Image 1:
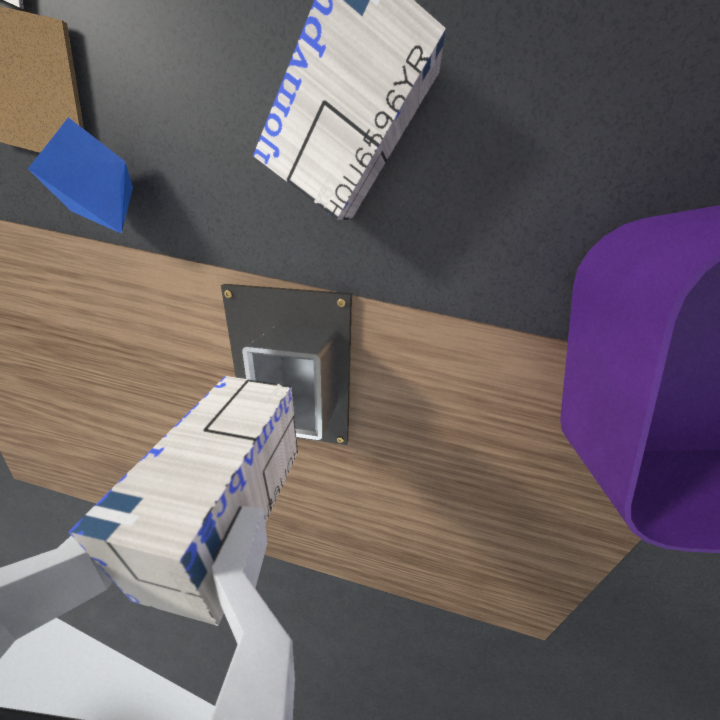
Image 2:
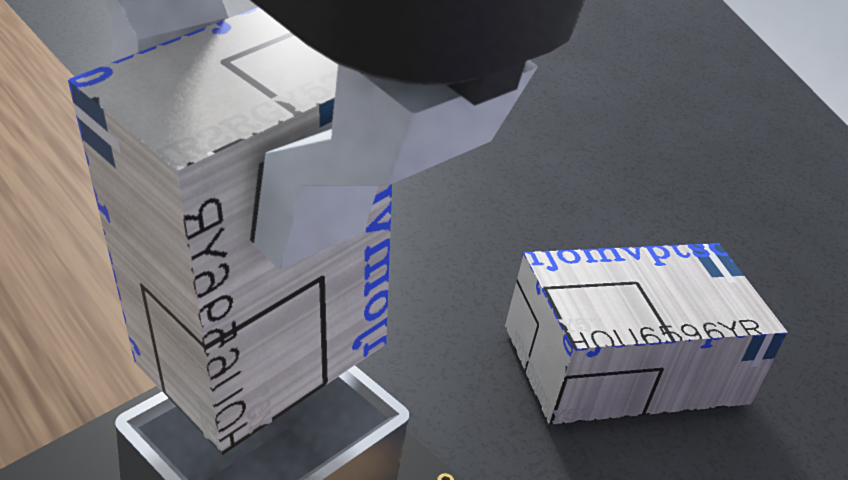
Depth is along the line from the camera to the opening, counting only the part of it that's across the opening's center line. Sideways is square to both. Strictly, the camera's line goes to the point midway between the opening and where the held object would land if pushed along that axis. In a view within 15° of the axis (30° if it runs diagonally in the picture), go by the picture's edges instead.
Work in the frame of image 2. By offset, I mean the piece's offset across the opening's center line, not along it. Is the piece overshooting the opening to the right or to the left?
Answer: left
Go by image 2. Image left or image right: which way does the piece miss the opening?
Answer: Image left
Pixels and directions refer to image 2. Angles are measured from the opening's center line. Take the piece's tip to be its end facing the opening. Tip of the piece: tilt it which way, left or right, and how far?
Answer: 5.4° to the left
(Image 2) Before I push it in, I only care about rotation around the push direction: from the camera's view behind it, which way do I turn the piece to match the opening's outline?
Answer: Counterclockwise
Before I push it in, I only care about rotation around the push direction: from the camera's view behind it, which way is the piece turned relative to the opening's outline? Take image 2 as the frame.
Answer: Clockwise
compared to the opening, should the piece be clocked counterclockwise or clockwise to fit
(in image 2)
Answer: counterclockwise
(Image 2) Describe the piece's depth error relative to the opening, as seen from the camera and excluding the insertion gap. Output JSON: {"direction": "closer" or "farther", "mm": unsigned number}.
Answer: {"direction": "farther", "mm": 1}
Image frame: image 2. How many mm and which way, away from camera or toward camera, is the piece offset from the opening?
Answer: 1 mm away from the camera.
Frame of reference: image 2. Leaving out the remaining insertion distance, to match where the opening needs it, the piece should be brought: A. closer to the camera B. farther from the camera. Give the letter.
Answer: A
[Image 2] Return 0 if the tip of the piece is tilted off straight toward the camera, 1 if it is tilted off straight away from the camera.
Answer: 1
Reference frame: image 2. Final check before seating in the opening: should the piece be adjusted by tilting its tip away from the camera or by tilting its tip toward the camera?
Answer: It should be adjusted by tilting its tip 4.3° toward the camera.
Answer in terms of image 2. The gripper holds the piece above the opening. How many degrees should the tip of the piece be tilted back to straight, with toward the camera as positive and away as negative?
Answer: +4.3°
